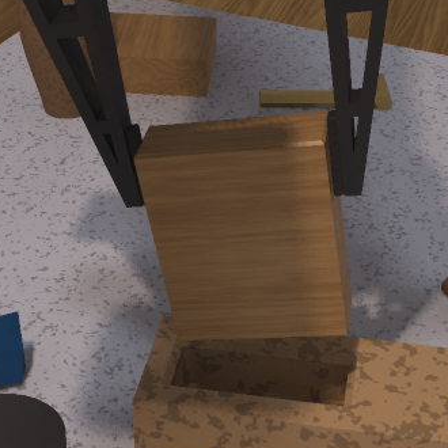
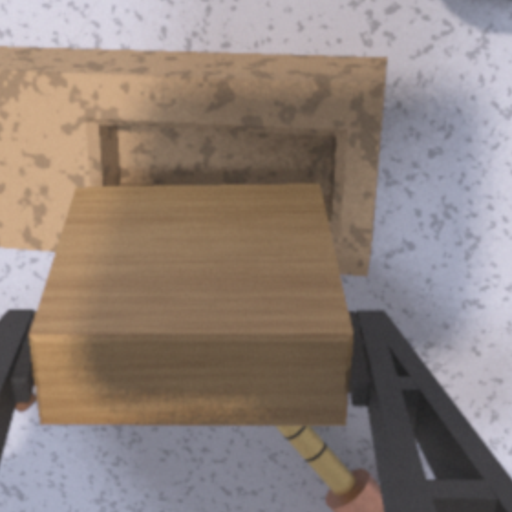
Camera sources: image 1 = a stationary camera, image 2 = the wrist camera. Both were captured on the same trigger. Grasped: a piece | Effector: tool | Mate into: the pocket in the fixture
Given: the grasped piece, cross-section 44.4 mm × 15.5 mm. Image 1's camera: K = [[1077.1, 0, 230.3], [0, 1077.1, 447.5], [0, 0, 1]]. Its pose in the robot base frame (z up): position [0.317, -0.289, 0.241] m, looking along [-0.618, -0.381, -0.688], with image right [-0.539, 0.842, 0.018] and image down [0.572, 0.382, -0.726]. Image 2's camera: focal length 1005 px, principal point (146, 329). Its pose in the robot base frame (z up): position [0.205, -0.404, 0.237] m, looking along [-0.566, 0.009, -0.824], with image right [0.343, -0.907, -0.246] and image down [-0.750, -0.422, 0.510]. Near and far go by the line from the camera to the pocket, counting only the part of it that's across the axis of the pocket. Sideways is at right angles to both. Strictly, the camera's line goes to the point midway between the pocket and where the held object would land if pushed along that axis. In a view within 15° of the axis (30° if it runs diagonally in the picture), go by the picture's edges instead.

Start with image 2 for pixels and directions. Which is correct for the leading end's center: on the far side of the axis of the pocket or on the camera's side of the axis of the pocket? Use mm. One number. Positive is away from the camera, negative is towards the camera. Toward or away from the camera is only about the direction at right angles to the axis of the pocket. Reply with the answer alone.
3.4
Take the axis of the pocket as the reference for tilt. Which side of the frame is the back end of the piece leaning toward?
Right
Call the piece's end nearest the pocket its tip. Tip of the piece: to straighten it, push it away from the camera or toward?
Toward
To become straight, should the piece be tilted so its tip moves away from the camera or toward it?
It should be tilted so its tip moves toward the camera.
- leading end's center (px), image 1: (266, 322)
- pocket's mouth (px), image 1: (261, 369)
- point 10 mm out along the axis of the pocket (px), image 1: (262, 340)
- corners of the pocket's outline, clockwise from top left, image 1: (182, 340), (349, 359), (344, 401), (169, 380)
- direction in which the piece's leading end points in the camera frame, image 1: [0.17, 0.73, 0.66]
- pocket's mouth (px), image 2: (212, 177)
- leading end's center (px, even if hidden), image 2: (197, 222)
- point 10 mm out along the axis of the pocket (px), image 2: (202, 197)
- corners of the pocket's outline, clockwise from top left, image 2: (95, 128), (335, 139), (330, 226), (101, 211)
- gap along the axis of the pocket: 13.5 mm
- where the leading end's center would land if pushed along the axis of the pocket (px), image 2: (211, 193)
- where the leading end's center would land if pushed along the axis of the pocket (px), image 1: (264, 361)
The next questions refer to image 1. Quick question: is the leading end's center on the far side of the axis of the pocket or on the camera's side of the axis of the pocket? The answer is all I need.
far side
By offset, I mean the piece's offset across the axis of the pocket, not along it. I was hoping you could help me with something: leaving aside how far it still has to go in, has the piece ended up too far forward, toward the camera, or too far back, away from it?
back
